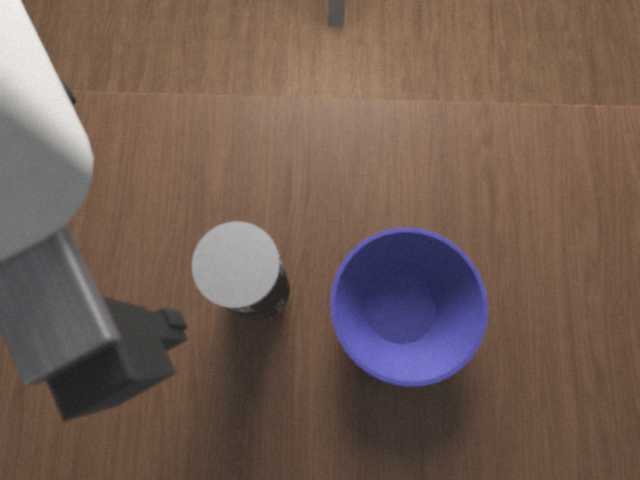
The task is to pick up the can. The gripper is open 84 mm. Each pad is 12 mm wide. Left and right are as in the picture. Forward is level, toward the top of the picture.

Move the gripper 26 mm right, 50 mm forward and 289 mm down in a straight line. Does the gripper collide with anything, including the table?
Yes
